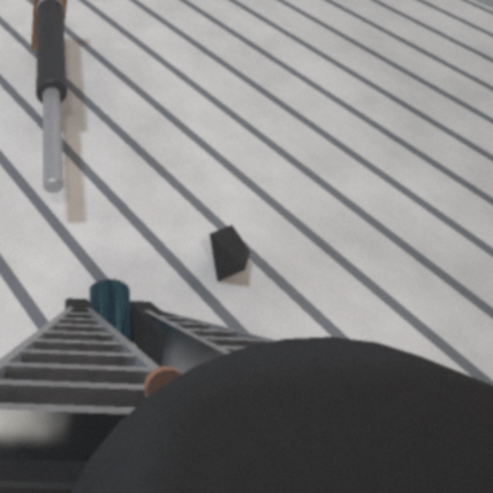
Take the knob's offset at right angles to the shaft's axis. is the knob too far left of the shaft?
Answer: no

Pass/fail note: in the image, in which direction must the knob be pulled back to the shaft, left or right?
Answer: Left
